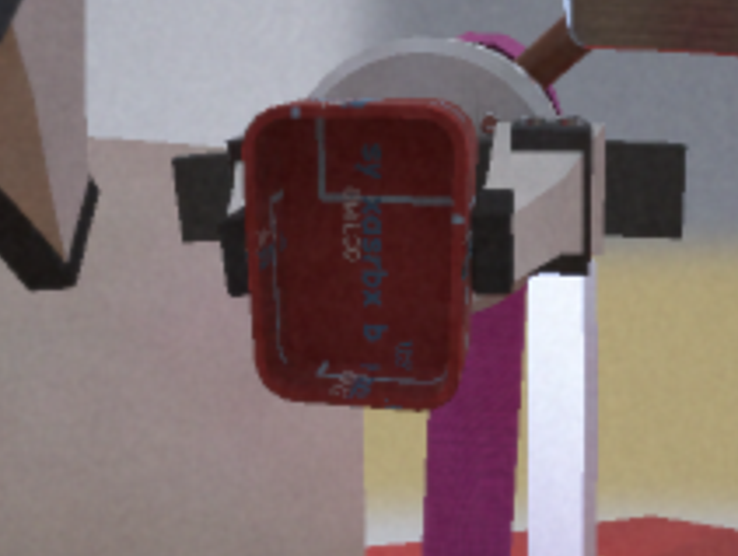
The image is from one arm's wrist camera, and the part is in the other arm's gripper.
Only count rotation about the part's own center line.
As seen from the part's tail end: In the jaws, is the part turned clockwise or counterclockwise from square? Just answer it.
counterclockwise
